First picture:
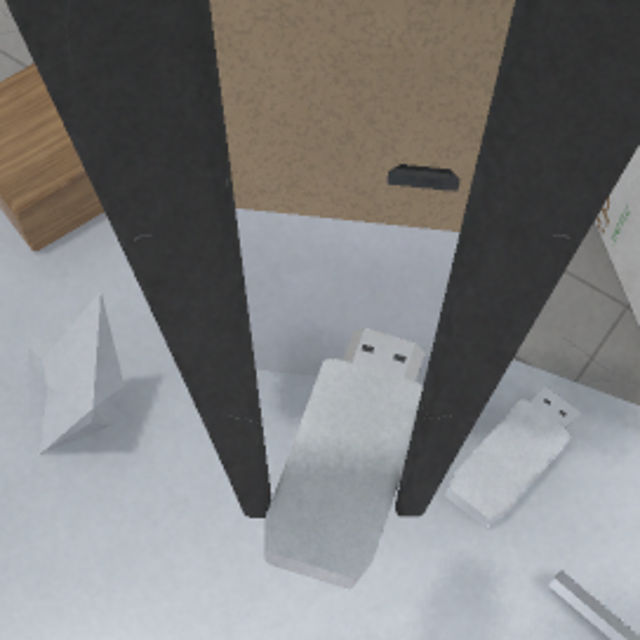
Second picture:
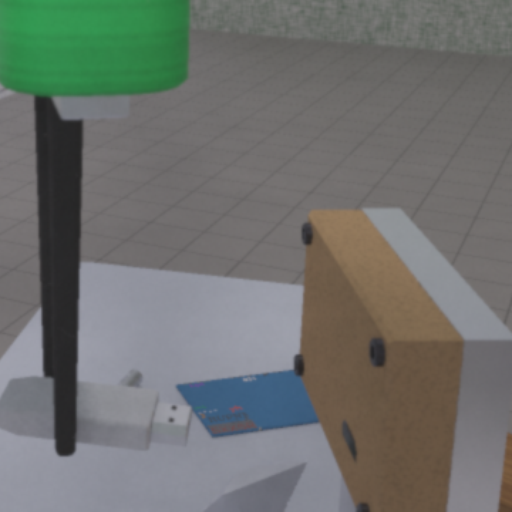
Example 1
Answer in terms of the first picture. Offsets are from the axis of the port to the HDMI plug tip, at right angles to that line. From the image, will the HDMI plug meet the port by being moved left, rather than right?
No
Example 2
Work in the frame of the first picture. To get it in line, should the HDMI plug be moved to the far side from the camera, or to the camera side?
To the far side from the camera, 2.2 mm.
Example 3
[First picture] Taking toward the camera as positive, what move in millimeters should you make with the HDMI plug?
-2.2 mm
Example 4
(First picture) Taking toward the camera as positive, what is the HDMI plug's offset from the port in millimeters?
2.2 mm
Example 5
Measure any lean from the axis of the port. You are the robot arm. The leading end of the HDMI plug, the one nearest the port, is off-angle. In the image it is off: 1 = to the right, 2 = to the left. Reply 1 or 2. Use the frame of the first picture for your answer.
1
